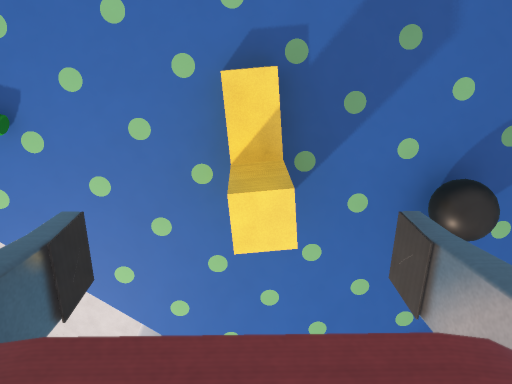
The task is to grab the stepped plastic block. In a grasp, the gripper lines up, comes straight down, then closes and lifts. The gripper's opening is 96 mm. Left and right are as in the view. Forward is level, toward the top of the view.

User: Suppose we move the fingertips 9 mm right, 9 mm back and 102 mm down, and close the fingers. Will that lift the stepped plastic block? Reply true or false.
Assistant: true

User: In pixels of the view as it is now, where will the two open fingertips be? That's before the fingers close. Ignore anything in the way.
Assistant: (176, 176) and (341, 176)

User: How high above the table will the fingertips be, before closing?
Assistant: 32 mm
